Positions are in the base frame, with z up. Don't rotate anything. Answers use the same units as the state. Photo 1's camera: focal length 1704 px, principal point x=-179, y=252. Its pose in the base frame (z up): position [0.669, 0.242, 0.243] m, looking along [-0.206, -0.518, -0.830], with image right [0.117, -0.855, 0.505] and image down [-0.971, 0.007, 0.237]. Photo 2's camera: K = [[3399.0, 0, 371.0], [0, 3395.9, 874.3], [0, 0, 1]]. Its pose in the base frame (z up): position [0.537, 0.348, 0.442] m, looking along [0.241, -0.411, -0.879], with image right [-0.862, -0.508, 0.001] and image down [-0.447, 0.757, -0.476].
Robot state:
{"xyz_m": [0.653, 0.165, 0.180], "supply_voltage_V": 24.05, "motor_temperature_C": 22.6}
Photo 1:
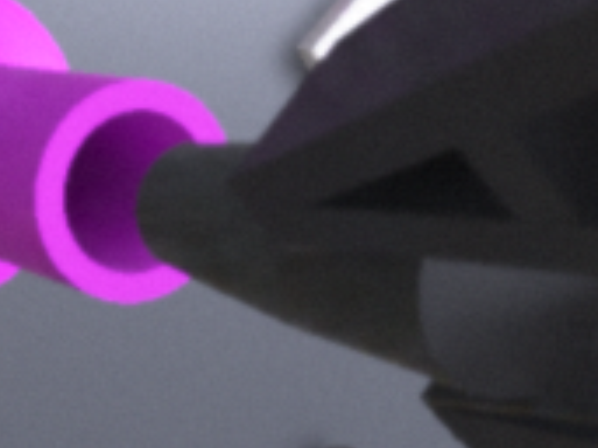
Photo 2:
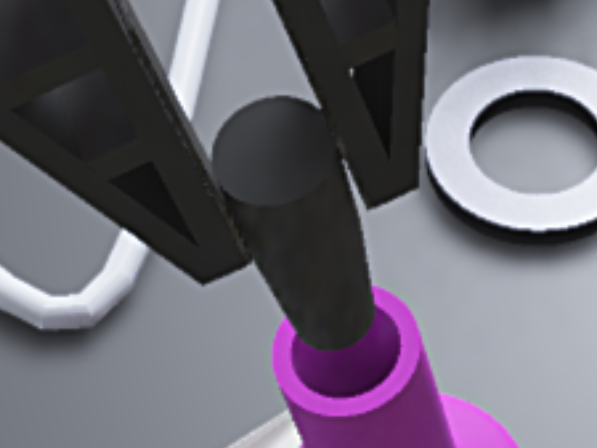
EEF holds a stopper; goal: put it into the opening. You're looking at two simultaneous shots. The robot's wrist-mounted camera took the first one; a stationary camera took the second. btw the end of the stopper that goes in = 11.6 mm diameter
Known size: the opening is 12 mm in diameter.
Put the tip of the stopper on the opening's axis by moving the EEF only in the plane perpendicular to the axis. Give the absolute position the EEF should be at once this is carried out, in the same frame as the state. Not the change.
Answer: [0.653, 0.165, 0.180]
